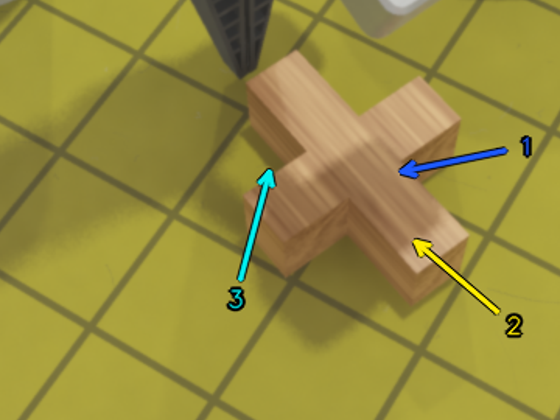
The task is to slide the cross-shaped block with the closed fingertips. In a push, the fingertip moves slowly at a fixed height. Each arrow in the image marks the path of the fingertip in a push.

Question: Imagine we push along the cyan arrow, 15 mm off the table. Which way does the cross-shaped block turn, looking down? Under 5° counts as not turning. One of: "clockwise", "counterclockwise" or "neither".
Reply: clockwise
